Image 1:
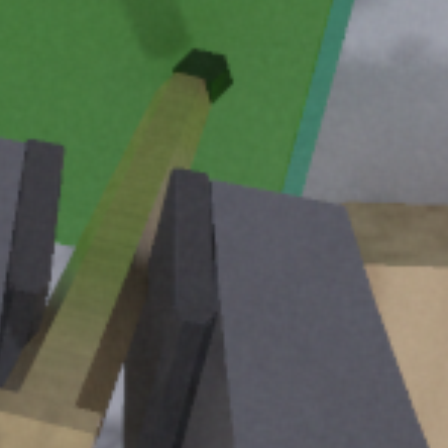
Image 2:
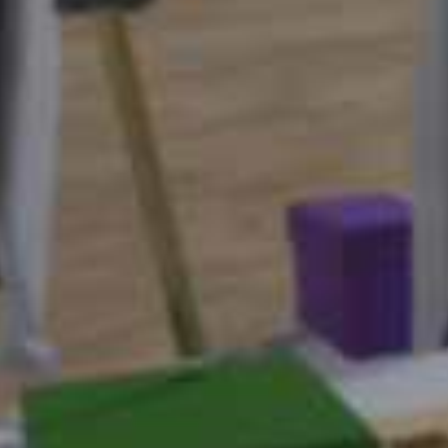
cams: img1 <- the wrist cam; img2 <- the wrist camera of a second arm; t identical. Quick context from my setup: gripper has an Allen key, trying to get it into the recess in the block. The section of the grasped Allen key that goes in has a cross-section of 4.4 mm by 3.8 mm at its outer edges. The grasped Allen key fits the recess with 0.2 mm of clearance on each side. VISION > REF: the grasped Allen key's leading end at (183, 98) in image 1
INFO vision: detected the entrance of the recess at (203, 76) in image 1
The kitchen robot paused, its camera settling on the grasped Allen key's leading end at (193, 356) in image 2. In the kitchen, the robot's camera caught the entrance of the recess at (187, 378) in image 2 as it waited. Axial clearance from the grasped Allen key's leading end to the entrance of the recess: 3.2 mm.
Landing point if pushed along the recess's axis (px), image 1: (183, 84)
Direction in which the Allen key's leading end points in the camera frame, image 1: [0.02, -0.11, 0.99]
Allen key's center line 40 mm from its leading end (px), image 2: (116, 51)
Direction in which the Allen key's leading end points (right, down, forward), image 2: [0.21, 0.89, 0.41]
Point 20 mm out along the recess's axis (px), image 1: (202, 178)

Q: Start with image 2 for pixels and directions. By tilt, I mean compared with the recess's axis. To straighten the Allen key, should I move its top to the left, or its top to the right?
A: Top to the right
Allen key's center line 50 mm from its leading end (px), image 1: (101, 291)
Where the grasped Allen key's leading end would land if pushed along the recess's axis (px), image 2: (195, 379)
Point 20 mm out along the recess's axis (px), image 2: (171, 227)

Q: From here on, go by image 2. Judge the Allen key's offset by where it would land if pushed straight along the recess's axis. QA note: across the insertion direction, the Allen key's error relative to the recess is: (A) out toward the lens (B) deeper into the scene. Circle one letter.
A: A

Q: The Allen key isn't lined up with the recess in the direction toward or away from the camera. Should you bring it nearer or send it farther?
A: Farther

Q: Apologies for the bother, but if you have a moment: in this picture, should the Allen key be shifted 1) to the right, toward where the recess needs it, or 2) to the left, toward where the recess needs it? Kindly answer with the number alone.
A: 2

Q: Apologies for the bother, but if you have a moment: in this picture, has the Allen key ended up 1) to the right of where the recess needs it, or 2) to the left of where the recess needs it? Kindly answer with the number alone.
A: 1
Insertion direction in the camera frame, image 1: [-0.05, -0.28, 0.96]

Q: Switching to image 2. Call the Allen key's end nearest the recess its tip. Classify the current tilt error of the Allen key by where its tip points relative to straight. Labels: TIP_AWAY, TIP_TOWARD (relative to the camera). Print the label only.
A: TIP_AWAY

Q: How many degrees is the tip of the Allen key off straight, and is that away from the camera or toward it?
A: 7°, away from the camera
